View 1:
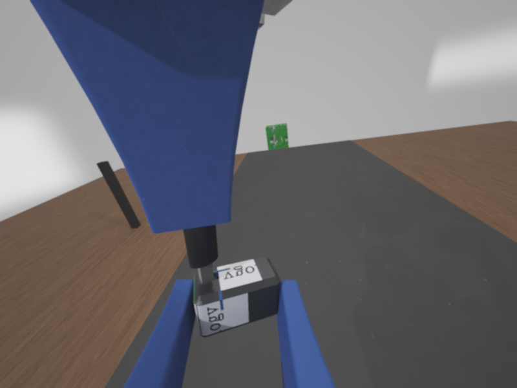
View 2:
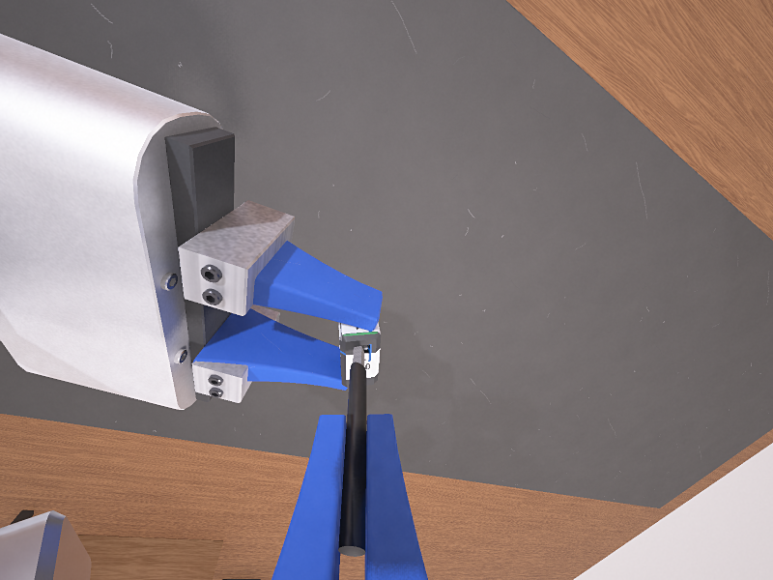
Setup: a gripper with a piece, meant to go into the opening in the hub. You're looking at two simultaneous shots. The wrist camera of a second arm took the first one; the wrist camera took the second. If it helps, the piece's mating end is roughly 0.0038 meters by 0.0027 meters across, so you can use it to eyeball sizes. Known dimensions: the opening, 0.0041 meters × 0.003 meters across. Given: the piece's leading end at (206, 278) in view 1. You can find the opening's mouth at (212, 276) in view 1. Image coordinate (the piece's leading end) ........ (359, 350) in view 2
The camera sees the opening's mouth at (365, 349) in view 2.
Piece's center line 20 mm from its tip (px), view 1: (200, 228)
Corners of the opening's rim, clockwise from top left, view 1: (205, 274), (218, 271), (219, 278), (206, 281)
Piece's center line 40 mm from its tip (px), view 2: (354, 495)
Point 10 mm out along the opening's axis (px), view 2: (369, 374)
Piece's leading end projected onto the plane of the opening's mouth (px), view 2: (358, 346)
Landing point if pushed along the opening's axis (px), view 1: (207, 282)
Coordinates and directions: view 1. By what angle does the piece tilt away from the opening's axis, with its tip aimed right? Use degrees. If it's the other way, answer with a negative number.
-1
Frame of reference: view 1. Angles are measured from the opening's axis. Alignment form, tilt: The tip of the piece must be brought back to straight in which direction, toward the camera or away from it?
The tip must be brought back 7° toward the camera.
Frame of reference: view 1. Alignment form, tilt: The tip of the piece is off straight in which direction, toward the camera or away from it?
The tip is off straight by 7° away from the camera.
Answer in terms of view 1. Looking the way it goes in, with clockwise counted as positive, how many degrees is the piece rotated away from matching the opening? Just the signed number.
-17
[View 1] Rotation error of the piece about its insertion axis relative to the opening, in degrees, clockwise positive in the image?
-17
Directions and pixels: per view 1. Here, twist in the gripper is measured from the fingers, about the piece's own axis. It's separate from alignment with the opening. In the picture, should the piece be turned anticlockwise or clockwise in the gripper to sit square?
clockwise
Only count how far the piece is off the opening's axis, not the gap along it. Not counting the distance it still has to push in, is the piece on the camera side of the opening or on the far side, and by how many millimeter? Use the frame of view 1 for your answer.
On the camera side, 2 mm.
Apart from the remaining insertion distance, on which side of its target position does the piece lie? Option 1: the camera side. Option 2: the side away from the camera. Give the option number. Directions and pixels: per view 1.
1
